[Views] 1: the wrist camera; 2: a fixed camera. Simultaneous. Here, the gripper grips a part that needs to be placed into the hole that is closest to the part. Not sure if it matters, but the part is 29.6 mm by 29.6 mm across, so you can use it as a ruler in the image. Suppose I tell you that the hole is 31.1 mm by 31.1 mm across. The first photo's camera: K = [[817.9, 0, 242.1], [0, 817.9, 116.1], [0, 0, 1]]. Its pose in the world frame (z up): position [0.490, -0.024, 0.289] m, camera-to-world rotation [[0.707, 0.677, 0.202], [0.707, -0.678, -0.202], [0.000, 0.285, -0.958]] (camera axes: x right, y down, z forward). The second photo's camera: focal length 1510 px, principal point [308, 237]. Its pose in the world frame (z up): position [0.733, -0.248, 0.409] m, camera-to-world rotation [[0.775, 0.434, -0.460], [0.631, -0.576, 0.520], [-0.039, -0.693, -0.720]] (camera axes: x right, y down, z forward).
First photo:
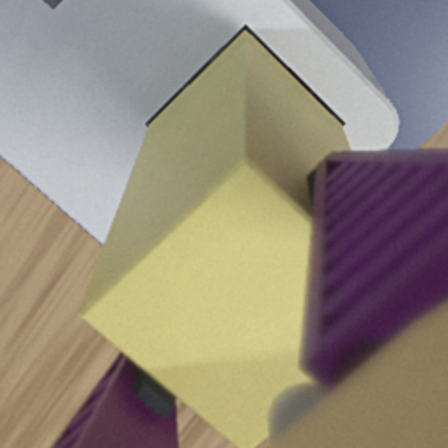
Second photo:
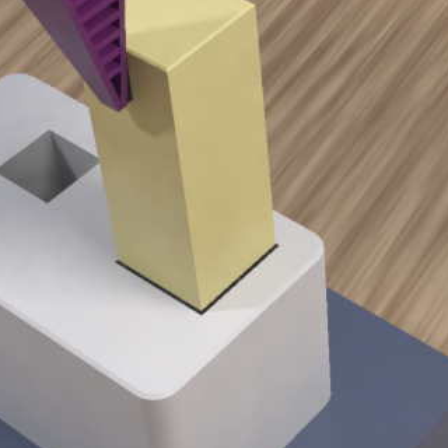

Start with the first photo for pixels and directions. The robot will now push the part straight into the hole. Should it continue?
Yes. It's lined up and straight, so slide it straight in.
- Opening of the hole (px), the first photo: [245, 123]
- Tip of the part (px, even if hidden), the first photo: [245, 124]
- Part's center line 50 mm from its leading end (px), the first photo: [245, 217]
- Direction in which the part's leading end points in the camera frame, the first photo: [0.00, -0.29, 0.96]
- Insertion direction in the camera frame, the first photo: [0.00, -0.29, 0.96]
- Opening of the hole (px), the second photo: [197, 253]
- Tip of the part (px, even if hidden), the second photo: [197, 253]
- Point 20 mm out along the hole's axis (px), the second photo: [190, 200]
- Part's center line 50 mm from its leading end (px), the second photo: [177, 111]
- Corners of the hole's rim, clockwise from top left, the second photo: [114, 262], [193, 196], [279, 245], [201, 315]
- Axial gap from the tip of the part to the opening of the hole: 0.2 mm
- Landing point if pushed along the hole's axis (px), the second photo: [197, 253]
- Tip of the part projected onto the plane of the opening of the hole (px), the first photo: [245, 123]
